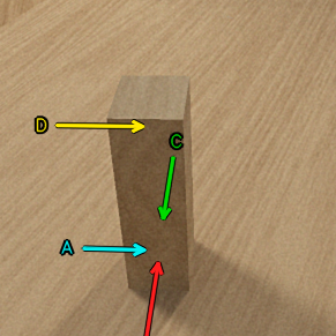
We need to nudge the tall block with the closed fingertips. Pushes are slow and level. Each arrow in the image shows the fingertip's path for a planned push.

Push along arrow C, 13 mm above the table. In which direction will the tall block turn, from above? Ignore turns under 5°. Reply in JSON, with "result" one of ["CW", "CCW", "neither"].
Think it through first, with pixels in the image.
The push goes from (173, 157) to (163, 217).
In the image, it goes mostly down.
The center of mass is at (157, 188). Projected to the push's height, it's at (160, 236).
The push's line passes through the center of mass.
Pushing down, through the center of mass, slides it with almost no turn.
Answer: {"result": "neither"}
